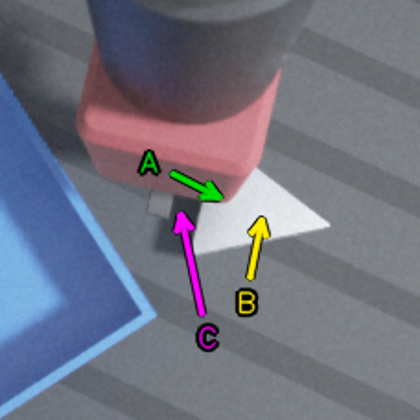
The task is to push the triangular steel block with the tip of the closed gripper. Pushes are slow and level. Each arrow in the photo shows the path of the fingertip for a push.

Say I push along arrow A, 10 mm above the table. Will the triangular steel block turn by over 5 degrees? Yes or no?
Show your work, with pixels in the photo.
The push goes from [173, 173] to [218, 197].
In the photo, it goes mostly right.
The center of mass is at [243, 209].
The push's line passes through the center of mass.
Pushing right, through the center of mass, slides it with almost no turn.
Answer: No
